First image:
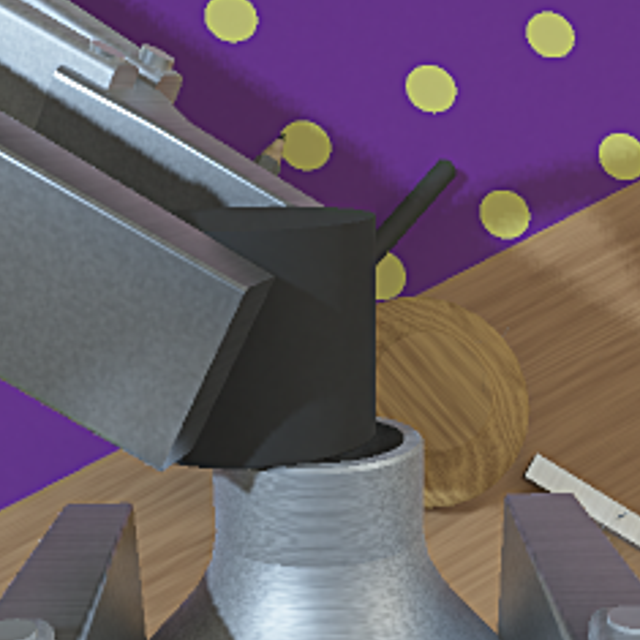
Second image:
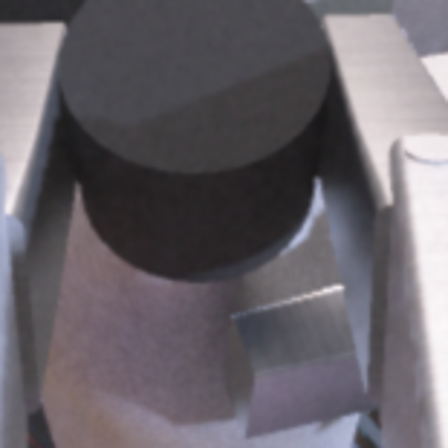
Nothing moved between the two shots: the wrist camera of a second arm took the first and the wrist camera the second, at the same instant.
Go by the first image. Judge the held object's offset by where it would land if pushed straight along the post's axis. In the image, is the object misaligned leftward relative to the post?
Yes
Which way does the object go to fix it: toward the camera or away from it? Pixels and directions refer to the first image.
Toward the camera, 2.4 mm.
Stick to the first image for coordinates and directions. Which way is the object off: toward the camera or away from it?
Away from the camera, 2.4 mm.
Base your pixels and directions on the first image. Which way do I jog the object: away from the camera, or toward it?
toward
